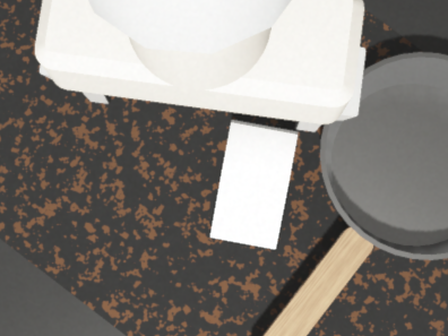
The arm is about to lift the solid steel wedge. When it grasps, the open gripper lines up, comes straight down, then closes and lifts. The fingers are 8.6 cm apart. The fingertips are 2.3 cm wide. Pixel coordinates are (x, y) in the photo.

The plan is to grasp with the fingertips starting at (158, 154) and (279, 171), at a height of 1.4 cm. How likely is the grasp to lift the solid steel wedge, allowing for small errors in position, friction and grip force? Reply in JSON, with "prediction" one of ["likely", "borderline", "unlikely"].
{"prediction": "unlikely"}
